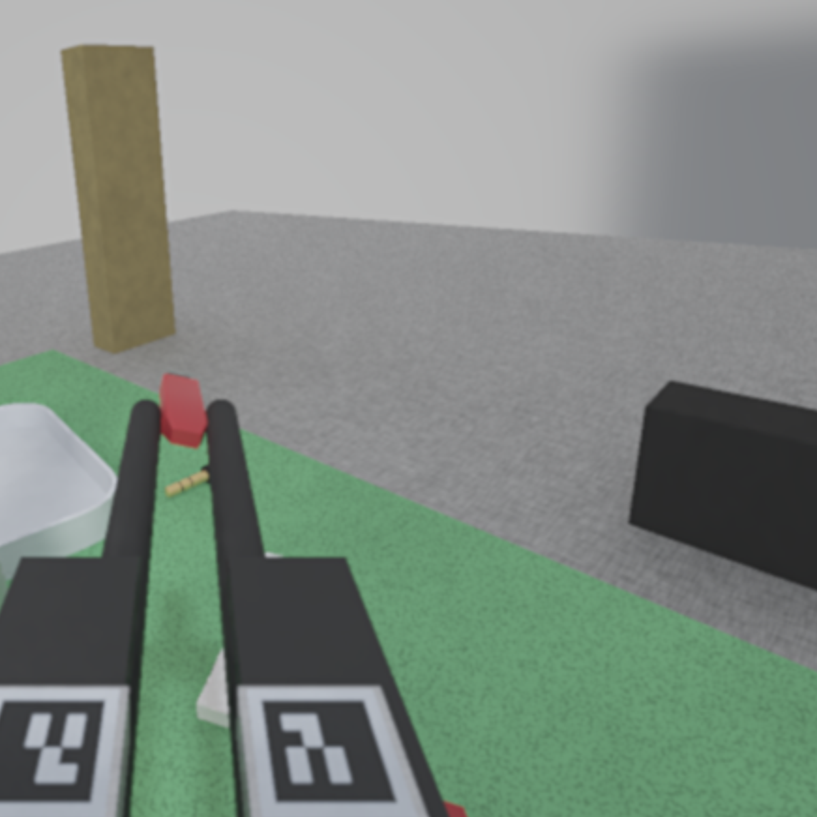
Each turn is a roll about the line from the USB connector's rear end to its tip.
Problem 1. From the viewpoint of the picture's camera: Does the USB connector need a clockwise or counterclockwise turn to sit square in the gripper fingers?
counterclockwise

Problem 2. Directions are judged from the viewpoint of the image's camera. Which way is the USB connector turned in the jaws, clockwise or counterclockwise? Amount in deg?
clockwise, 14 deg

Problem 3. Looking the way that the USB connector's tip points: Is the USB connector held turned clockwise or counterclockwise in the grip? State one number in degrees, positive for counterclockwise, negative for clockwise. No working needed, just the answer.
-14

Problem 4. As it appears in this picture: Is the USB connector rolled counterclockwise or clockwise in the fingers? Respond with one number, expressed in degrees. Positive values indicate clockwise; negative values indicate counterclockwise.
14
